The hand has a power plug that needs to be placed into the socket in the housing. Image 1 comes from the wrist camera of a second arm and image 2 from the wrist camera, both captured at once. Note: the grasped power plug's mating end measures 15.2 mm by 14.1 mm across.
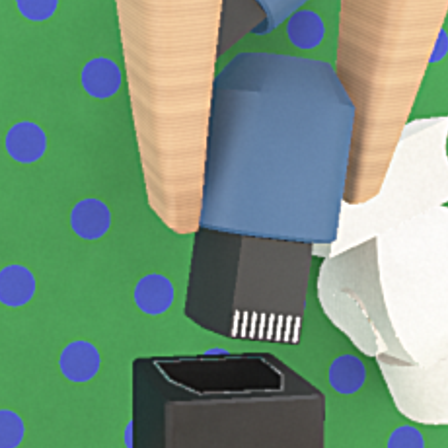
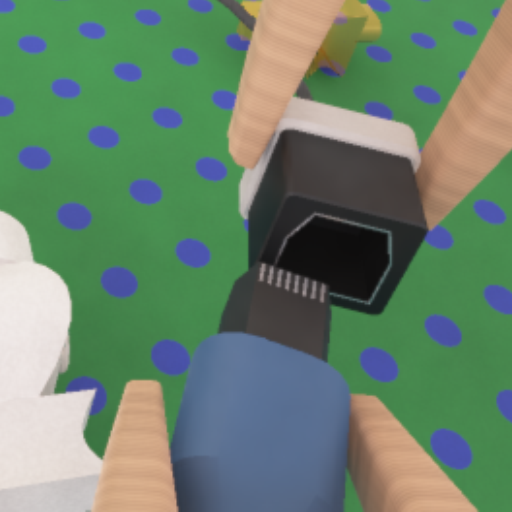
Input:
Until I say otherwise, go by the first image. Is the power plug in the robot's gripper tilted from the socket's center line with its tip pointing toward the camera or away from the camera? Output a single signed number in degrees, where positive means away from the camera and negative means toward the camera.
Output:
-4
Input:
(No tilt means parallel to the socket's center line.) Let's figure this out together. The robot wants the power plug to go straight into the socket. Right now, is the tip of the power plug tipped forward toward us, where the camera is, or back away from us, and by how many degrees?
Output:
Forward toward us, 4 degrees.
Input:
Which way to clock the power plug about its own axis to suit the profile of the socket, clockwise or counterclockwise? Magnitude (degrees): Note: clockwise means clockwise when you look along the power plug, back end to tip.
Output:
1 degree clockwise
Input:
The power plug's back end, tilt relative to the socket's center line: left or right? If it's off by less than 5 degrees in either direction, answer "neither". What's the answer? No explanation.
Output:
Right
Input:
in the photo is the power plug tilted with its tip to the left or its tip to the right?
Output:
left
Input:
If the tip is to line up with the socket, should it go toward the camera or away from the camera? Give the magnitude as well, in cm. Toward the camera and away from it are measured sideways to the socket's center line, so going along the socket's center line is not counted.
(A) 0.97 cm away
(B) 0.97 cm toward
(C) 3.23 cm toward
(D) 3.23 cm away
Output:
B
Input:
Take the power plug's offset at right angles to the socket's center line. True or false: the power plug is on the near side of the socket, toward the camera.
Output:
False
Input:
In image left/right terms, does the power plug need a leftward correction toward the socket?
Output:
Yes
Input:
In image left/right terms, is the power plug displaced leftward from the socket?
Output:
No
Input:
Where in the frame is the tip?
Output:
[245, 330]
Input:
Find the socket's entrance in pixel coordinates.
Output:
[223, 374]
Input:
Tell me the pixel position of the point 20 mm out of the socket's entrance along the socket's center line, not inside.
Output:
[223, 233]
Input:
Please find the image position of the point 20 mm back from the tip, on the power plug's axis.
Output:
[264, 198]
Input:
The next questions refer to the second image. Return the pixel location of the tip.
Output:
[280, 302]
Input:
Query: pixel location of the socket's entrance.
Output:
[335, 257]
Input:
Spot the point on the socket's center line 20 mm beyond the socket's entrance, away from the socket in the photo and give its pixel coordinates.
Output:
[347, 364]
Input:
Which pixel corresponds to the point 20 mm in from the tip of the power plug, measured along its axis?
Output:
[264, 409]
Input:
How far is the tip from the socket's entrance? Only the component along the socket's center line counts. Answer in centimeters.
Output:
0.40 cm
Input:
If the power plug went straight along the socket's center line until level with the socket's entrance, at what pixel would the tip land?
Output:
[279, 283]
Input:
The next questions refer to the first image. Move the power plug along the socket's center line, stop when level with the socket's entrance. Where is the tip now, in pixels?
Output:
[245, 356]
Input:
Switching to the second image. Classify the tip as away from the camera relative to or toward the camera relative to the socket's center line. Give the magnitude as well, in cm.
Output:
0.53 cm away
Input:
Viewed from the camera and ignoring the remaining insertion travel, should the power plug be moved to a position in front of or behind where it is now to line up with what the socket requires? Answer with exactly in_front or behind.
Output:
in_front
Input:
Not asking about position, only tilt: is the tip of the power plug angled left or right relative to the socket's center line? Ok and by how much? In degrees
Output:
8 degrees right
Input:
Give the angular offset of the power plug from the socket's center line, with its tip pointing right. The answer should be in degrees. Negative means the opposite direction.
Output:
8
